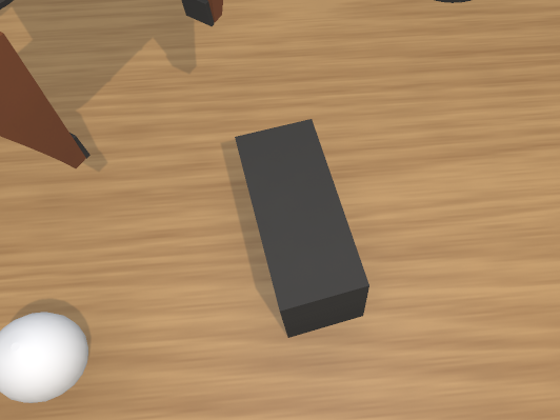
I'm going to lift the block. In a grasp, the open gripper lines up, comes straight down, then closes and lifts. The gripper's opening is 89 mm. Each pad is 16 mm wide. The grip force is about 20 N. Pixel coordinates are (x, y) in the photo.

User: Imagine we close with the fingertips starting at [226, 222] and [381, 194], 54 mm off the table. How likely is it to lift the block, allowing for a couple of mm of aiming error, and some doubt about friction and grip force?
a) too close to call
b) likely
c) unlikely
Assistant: a
